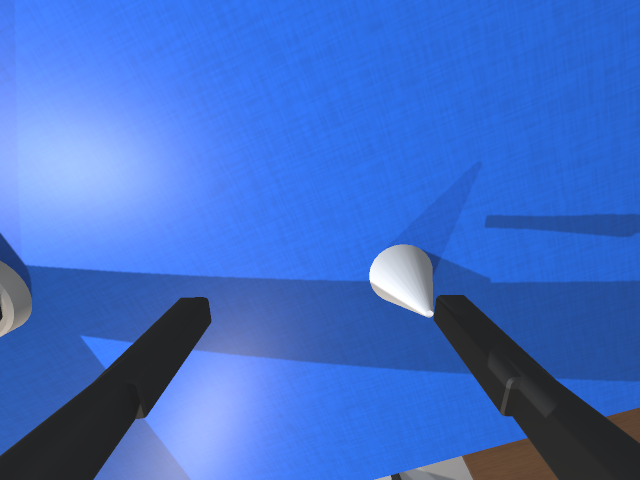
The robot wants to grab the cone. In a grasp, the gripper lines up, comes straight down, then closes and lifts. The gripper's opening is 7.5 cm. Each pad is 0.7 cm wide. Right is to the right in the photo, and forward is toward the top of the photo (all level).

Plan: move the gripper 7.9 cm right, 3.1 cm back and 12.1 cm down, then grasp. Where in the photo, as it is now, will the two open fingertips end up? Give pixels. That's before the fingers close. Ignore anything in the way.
(371, 263) and (464, 262)

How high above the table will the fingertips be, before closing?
4.7 cm

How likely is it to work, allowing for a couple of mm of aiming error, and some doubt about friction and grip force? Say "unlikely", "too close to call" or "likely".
unlikely

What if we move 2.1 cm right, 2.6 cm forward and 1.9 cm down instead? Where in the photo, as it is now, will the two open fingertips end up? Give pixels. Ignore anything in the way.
(277, 221) and (477, 219)

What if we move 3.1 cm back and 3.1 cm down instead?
(244, 333) and (399, 331)

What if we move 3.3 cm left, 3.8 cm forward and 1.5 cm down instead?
(119, 190) and (334, 187)

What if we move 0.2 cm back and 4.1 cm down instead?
(244, 268) and (398, 266)

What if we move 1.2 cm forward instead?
(206, 276) and (438, 274)

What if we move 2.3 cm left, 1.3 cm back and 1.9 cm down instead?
(176, 314) and (356, 313)

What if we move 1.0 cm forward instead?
(207, 283) and (437, 281)
